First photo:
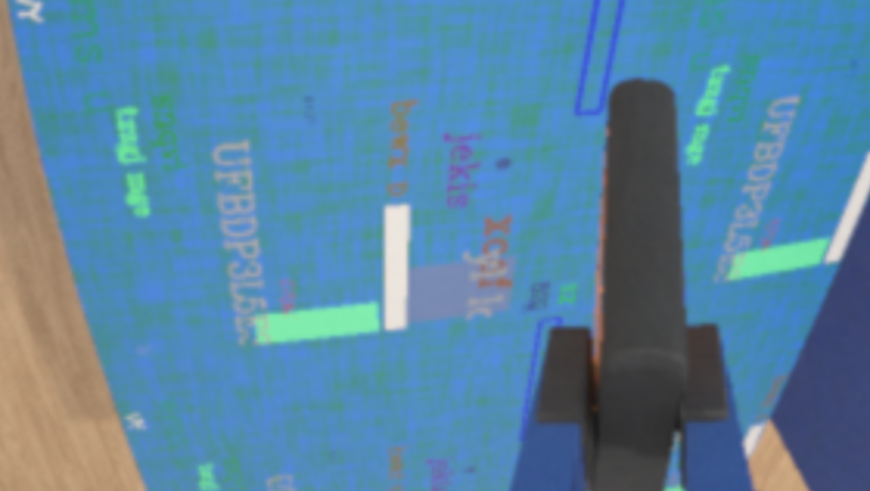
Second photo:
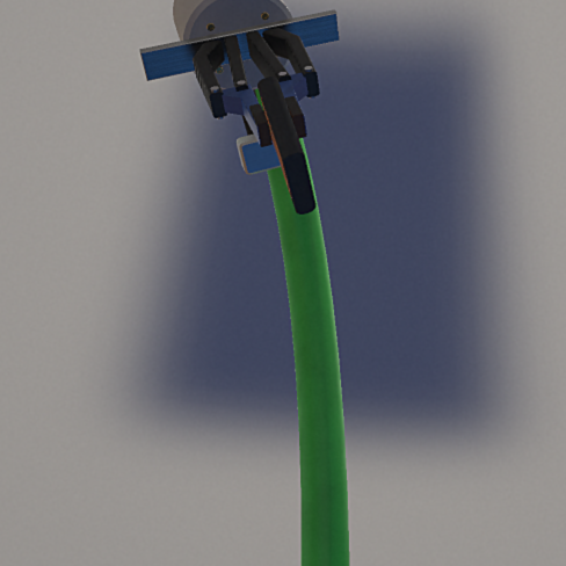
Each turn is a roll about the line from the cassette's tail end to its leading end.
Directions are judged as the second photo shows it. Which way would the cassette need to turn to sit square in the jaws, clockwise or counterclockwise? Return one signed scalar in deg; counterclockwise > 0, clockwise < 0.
-6
